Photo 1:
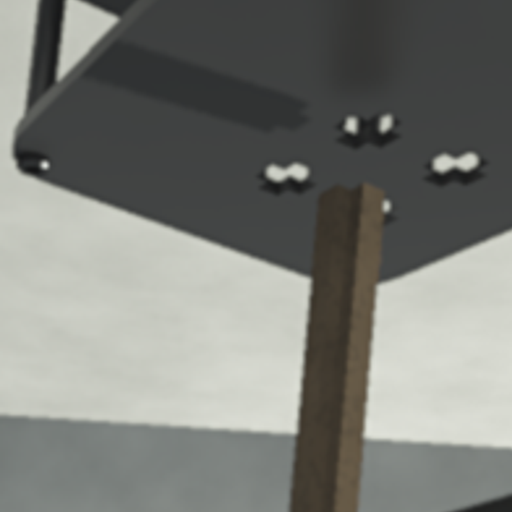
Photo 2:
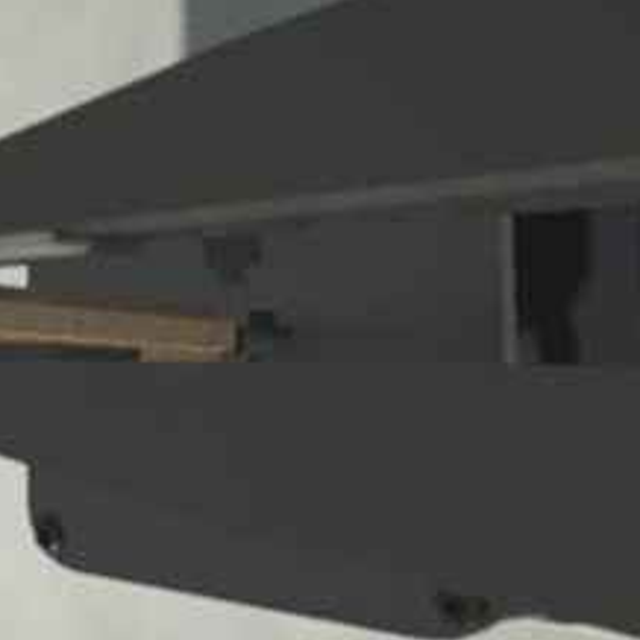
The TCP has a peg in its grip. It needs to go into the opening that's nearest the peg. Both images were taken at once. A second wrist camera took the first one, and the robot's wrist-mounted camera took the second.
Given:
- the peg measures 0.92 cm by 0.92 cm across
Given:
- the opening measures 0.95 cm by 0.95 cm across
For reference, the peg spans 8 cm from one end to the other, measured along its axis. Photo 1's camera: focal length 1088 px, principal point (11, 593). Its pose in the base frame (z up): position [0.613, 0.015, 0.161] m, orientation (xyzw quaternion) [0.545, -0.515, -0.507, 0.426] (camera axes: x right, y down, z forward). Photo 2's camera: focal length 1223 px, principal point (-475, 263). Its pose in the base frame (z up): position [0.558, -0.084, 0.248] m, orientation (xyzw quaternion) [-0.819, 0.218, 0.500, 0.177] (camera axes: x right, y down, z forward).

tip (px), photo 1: (351, 199)
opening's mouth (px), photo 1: (367, 131)
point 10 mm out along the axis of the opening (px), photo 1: (362, 195)
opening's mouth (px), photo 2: (261, 339)
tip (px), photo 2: (205, 337)
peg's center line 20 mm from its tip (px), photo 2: (112, 329)
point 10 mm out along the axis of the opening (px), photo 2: (218, 336)
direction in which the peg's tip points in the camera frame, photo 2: [0.90, 0.08, 0.43]
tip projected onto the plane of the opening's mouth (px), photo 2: (246, 339)
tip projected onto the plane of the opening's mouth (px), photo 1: (356, 138)

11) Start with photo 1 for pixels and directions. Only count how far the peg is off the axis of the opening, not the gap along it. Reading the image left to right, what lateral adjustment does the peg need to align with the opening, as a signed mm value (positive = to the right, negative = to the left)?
+1.5 mm

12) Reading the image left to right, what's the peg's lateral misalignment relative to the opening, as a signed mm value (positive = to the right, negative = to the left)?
-1.5 mm

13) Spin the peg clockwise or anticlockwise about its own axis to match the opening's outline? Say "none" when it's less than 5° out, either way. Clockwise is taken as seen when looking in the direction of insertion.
none

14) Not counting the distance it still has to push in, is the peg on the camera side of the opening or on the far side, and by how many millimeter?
On the far side, 1.8 mm.

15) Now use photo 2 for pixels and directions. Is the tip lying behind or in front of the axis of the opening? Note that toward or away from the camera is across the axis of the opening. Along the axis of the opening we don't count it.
behind

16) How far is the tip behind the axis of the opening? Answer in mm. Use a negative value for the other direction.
2.4

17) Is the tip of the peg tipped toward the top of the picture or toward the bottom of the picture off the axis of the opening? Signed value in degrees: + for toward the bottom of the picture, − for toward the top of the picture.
0.6
